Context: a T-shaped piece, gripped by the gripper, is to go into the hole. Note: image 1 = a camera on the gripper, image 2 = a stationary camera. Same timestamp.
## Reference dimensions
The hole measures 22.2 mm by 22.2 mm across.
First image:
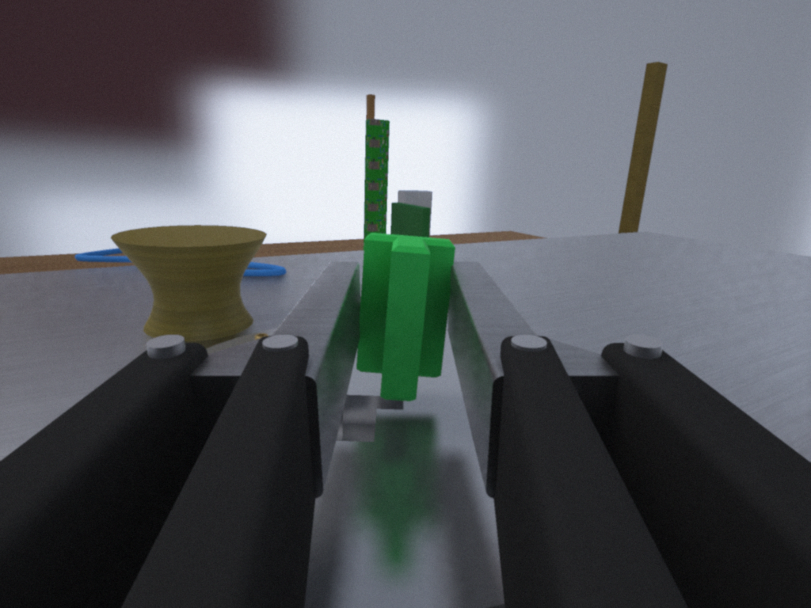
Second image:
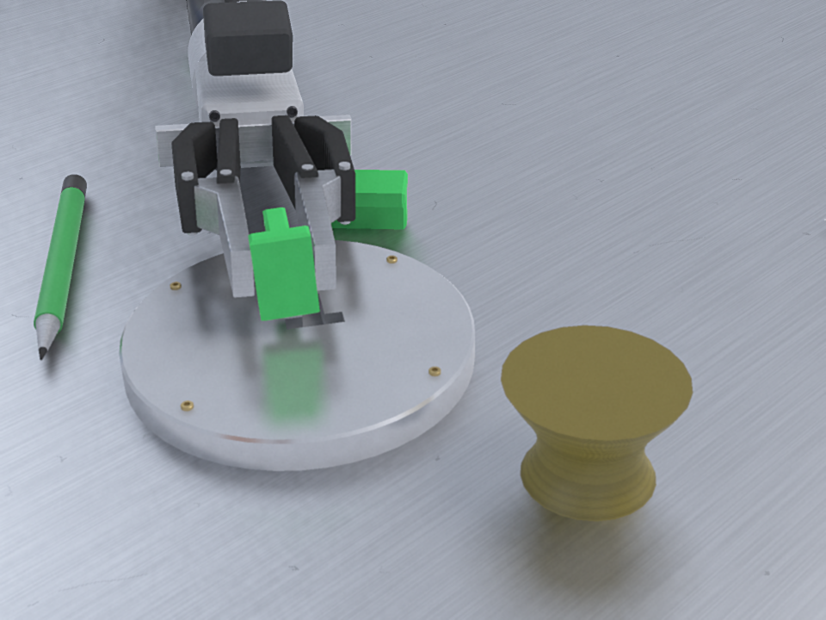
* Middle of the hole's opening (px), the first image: [358, 416]
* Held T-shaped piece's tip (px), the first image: [398, 383]
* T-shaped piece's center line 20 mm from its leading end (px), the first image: [405, 305]
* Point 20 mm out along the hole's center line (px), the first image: [359, 339]
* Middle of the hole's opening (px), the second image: [311, 309]
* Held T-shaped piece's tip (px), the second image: [287, 302]
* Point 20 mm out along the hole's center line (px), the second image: [308, 265]
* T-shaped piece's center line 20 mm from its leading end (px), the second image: [281, 258]
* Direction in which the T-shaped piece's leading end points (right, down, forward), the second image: [0.05, 0.81, 0.59]
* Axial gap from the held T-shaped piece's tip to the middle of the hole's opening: 7.4 mm
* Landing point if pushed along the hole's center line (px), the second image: [288, 318]
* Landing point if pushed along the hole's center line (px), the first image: [397, 409]
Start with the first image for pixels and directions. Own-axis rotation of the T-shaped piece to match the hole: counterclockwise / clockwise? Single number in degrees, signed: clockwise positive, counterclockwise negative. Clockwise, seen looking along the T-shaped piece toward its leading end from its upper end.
-1
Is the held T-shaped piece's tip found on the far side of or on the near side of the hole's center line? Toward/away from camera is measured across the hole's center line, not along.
Far side
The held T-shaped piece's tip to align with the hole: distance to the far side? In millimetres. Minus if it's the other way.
-3.6
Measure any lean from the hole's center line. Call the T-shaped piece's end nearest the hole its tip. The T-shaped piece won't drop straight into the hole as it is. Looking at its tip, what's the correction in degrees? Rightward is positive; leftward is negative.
+3°
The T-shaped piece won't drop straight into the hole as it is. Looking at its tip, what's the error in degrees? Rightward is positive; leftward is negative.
-3°
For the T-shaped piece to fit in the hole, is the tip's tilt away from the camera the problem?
No
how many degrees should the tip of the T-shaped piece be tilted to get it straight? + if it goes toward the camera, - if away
-2°
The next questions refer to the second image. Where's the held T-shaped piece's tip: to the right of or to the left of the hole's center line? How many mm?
9.0 mm left
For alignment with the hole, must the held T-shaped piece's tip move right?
Yes
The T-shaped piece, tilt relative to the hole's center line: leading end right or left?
Right
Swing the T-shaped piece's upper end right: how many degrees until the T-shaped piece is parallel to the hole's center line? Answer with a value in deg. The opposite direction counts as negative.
+2
